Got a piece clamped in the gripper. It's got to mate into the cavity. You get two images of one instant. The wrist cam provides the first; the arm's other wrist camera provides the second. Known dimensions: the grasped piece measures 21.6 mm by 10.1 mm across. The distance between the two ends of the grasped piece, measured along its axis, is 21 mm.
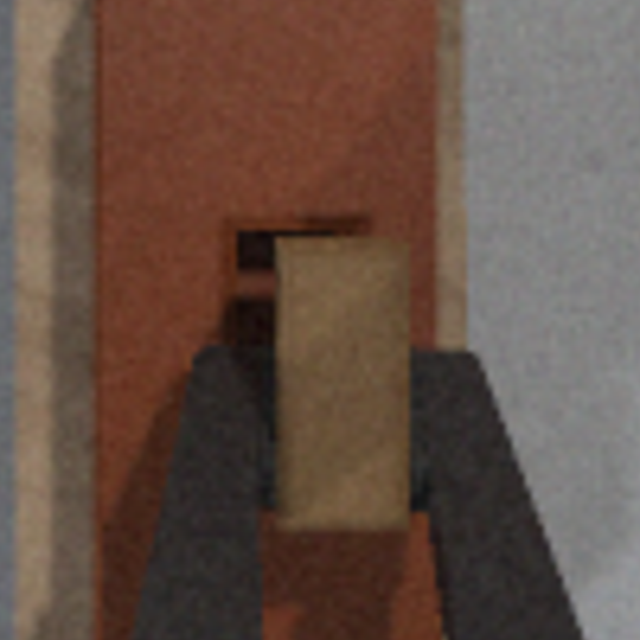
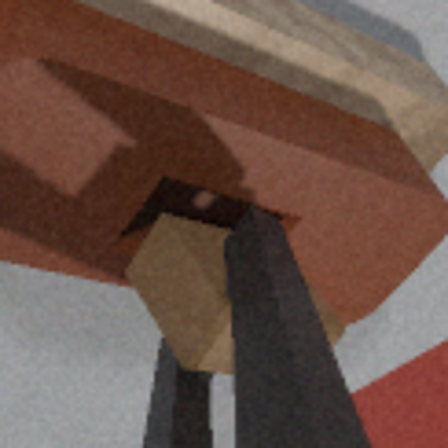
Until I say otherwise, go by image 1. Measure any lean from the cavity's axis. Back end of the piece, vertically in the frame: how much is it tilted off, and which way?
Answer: 3°, up
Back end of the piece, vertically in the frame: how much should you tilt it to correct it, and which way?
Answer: 3°, down
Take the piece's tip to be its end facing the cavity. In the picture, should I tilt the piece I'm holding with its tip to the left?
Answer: Yes
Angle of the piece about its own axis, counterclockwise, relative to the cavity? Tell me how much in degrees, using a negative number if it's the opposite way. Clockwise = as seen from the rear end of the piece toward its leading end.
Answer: -1
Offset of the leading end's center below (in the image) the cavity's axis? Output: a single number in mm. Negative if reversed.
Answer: 0
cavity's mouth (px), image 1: (298, 356)
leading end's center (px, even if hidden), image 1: (331, 359)
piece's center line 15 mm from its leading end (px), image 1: (341, 378)
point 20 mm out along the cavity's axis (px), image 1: (343, 396)
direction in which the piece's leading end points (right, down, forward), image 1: [-0.02, 0.07, 1.00]
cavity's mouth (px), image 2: (209, 232)
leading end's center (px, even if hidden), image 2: (200, 252)
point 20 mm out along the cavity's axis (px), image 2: (261, 342)
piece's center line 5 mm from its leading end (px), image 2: (216, 274)
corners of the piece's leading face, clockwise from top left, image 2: (160, 215), (265, 242), (236, 285), (131, 263)
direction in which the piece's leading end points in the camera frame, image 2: [-0.43, -0.58, 0.69]
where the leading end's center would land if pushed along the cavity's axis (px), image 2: (198, 246)
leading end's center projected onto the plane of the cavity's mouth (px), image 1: (328, 357)
